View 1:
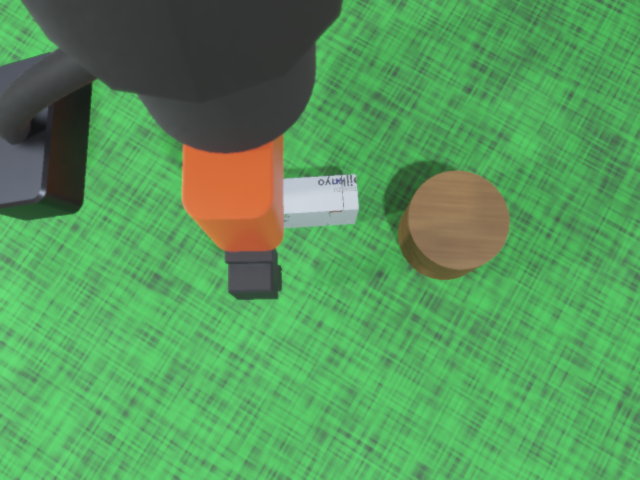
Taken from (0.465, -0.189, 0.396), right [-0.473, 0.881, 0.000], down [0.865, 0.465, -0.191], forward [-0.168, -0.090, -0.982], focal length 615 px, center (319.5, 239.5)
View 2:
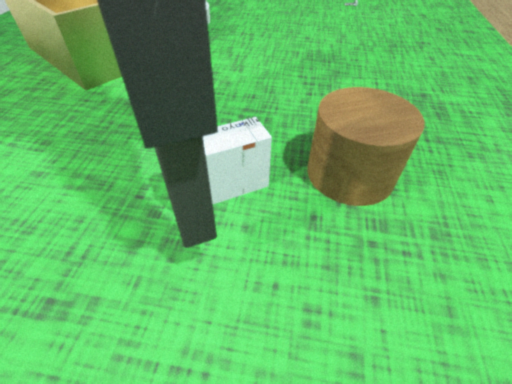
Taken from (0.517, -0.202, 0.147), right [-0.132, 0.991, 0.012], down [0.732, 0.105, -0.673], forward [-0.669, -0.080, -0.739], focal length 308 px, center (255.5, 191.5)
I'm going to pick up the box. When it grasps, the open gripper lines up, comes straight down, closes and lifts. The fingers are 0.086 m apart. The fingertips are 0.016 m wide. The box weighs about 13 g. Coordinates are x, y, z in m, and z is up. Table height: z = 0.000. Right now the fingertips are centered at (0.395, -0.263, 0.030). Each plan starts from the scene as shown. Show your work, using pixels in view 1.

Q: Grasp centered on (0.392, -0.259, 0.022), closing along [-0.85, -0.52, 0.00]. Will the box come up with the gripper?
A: Open fingertips: (273, 135) and (279, 268)
Their height above the table: 0.022 m
Way in: clear.
The fingers overlap it by 0.018 m from their tips.
Width at the pads: 0.021 m
Once gripped, the pads press on it head-on.
Weight: about 13 g
Center of mass: (307, 203), 0.019 m horizontally from the middle of where it's gripped
The pads can hold that.
Answer: Yes

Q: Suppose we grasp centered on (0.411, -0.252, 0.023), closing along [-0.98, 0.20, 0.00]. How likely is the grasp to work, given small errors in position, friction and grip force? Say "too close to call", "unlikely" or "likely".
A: Open fingertips: (225, 284) and (316, 179)
Their height above the table: 0.023 m
Way in: a finger hits the box at (322, 176).
Answer: unlikely

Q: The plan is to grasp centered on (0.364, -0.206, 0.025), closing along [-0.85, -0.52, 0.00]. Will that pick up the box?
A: Open fingertips: (367, 135) and (378, 269)
Their height above the table: 0.025 m
Way in: clear.
Between the pads: nothing. They close 0.003 m to the side of it.
Answer: No.

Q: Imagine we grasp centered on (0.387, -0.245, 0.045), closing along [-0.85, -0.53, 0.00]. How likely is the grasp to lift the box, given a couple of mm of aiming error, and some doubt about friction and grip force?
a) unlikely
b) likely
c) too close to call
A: Open fingertips: (295, 126) and (304, 266)
Their height above the table: 0.045 m
Way in: clear.
Between the pads: nothing. They close 0.004 m short of it.
Answer: a
